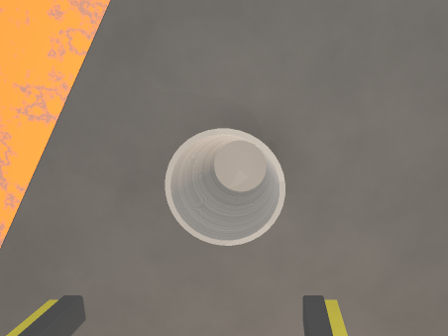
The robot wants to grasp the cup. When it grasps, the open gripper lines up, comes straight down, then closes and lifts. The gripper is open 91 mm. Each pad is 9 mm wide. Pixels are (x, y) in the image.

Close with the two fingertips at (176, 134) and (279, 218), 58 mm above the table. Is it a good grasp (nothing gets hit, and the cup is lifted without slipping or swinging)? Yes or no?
Yes
